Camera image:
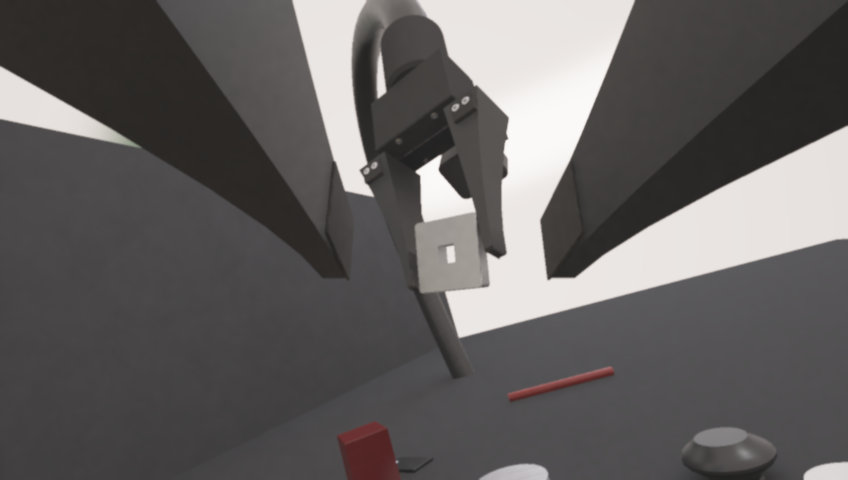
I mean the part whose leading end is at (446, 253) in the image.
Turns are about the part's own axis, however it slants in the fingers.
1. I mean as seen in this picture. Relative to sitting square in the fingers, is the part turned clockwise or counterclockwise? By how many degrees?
Clockwise, 16.2 degrees
